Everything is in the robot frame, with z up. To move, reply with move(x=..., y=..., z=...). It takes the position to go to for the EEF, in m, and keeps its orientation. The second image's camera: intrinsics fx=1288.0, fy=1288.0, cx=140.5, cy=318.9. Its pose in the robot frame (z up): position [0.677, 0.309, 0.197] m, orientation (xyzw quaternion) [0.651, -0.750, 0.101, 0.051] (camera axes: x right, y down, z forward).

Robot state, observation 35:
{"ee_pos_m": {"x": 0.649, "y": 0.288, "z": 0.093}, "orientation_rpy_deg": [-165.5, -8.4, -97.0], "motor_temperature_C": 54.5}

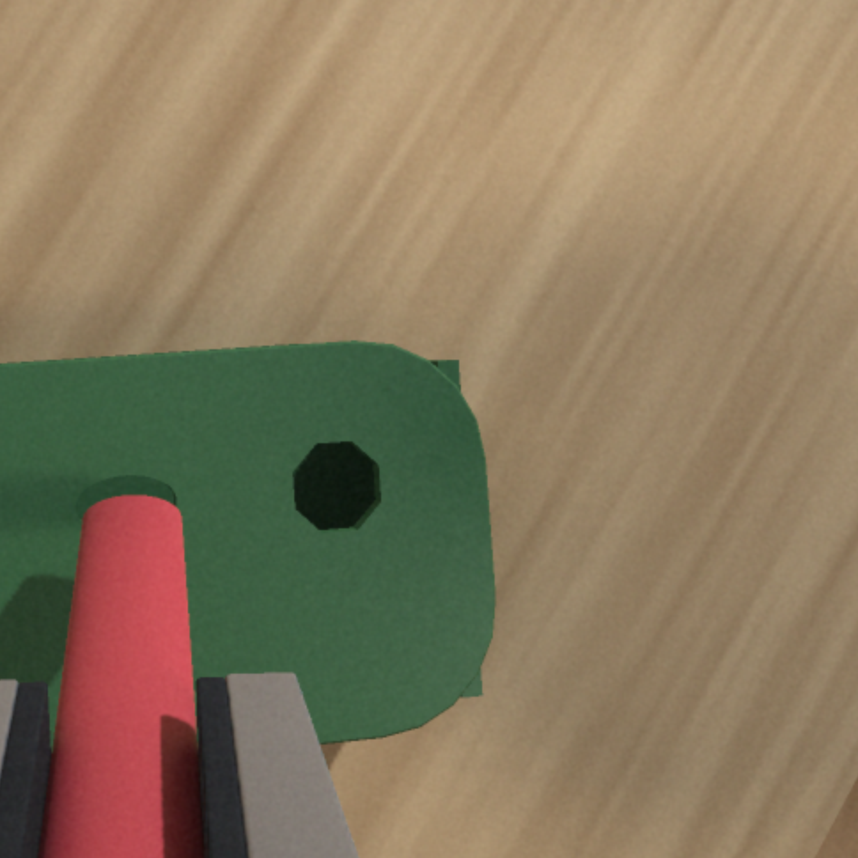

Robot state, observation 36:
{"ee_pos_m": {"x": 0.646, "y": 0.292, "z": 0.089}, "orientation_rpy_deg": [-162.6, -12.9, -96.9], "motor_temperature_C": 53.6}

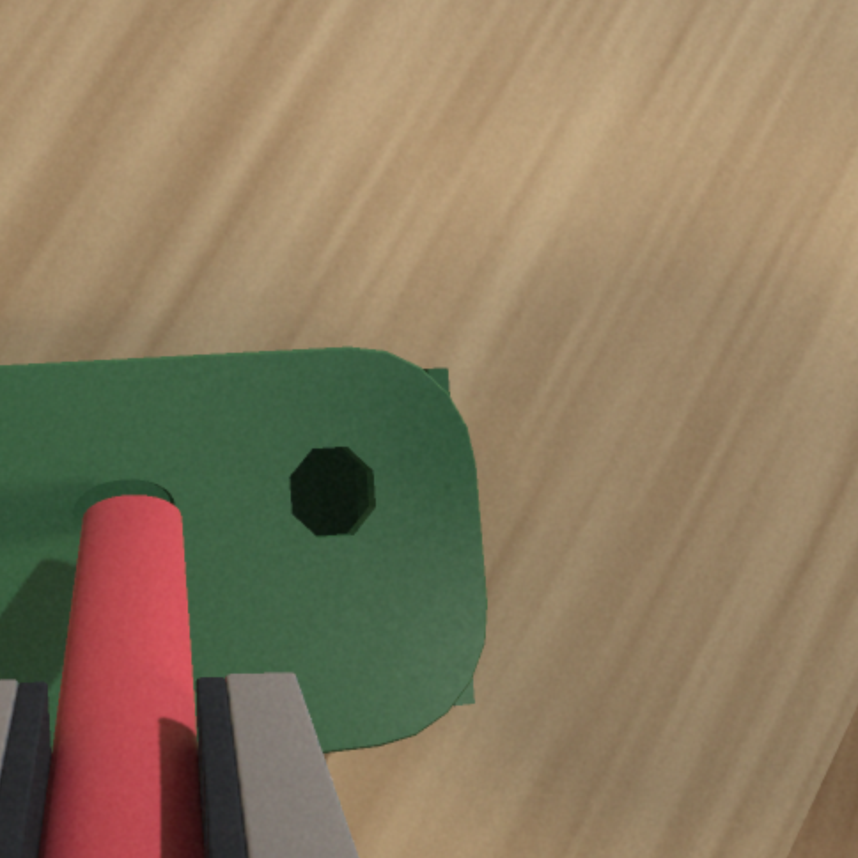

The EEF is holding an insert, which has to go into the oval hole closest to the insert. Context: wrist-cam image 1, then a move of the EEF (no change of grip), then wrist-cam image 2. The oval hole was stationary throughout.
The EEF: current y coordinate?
0.292
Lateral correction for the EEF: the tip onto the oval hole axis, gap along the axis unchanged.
move(x=0.647, y=0.292, z=0.089)
